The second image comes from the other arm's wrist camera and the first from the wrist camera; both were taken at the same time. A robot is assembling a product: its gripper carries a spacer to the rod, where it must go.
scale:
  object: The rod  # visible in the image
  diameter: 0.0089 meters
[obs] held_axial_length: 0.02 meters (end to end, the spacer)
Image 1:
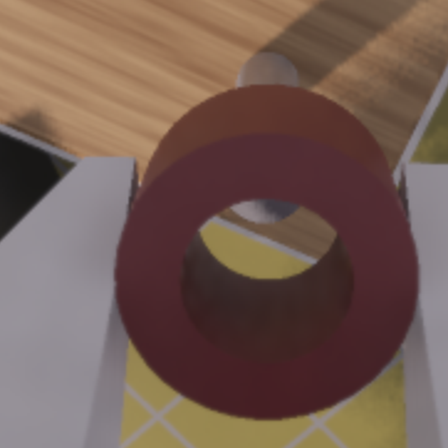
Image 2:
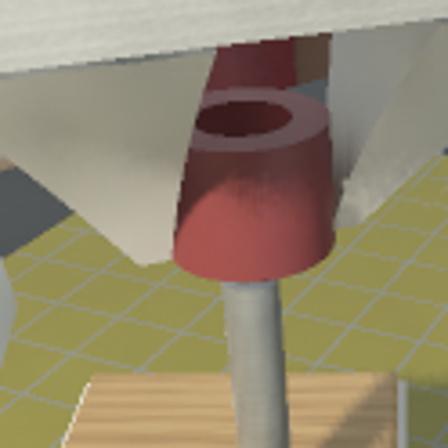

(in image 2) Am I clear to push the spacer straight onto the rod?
Yes. It's lined up and straight, so push it straight on.
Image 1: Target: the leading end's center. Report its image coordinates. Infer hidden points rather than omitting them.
(268, 210)
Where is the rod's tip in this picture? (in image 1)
(264, 181)
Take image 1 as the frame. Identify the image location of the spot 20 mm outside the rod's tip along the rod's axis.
(262, 246)
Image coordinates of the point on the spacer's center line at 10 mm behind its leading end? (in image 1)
(267, 244)
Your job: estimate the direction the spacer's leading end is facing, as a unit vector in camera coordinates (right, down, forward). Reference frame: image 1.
[0.00, -0.35, 0.94]
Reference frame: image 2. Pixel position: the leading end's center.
(252, 243)
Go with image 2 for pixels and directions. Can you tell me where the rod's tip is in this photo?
(250, 277)
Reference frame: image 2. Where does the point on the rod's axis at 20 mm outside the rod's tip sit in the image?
(239, 153)
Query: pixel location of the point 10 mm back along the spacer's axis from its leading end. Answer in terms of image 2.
(247, 181)
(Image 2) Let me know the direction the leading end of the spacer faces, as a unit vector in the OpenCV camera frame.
[0.00, 0.84, 0.55]
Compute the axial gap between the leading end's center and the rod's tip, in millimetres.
6
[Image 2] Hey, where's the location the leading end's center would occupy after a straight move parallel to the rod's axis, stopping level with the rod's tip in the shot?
(255, 280)
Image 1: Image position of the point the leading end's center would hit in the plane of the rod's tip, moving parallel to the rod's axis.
(269, 192)
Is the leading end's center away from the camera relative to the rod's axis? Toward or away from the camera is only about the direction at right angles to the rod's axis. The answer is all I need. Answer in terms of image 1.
Yes
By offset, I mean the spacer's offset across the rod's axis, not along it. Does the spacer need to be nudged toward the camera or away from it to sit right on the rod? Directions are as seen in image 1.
Toward it
